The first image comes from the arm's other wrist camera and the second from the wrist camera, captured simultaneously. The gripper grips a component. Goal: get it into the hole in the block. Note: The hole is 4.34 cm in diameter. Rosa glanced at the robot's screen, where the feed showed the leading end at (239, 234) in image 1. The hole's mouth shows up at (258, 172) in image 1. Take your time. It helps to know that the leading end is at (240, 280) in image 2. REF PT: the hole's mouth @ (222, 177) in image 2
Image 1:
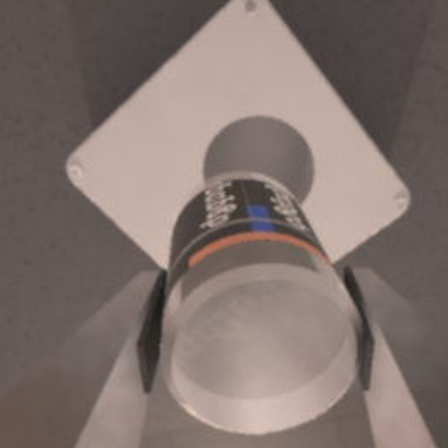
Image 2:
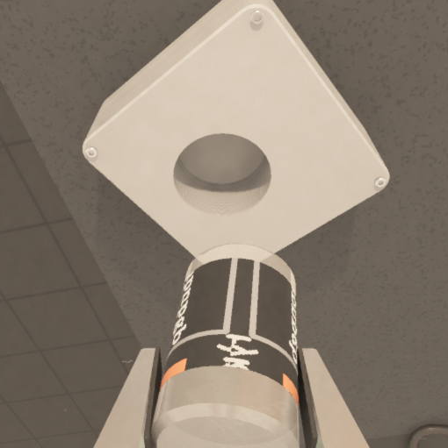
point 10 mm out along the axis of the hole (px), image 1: (258, 181)
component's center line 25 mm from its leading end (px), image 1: (247, 275)
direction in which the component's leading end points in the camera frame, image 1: [-0.11, -0.44, 0.89]
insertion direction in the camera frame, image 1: [0.00, -0.47, 0.88]
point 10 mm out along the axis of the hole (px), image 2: (222, 189)
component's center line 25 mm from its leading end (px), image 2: (234, 340)
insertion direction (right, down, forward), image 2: [0.00, -0.56, 0.83]
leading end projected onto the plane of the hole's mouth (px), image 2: (235, 181)
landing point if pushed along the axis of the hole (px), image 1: (243, 166)
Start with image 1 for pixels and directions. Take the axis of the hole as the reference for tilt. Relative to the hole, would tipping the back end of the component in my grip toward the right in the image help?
No
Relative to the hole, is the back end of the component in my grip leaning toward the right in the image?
Yes
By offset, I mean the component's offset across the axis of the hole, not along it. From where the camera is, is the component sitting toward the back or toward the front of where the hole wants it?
front
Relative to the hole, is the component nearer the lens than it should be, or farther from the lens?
Nearer
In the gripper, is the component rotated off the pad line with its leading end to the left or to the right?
left
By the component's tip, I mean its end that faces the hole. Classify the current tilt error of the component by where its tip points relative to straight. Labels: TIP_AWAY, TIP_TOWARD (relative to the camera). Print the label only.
TIP_AWAY
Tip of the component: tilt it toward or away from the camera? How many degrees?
Toward, 2°
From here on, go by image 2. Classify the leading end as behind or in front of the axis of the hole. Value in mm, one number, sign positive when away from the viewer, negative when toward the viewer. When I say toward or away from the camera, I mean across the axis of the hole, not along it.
2.7
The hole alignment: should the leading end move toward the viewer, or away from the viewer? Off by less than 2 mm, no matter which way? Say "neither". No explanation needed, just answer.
toward
